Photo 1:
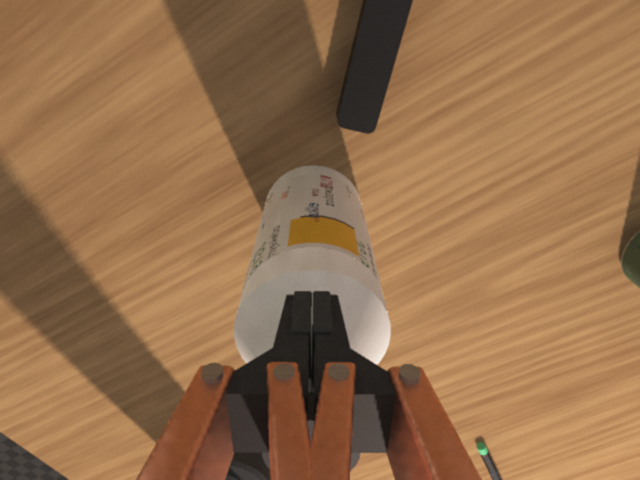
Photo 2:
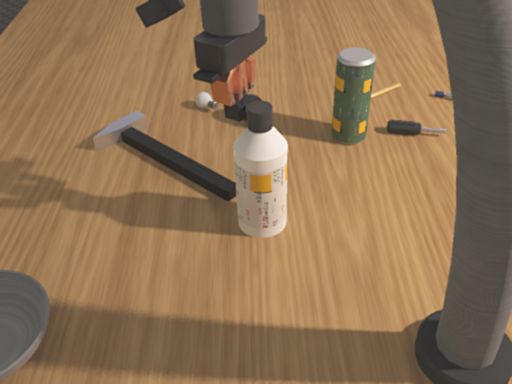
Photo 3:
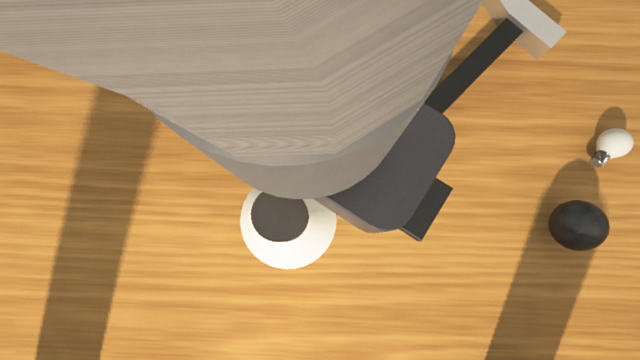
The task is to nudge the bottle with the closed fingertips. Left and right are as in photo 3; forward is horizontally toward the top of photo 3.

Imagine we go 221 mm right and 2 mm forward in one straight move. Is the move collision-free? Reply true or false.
true
